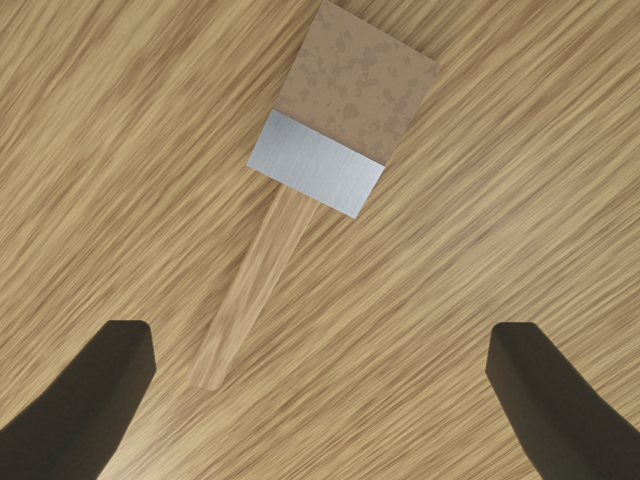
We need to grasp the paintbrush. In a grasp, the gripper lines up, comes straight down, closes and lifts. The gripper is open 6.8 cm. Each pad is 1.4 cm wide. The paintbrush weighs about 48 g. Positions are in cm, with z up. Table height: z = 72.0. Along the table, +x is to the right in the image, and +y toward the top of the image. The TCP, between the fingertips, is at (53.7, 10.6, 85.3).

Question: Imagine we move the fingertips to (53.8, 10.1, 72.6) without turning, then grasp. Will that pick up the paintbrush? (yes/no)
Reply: yes
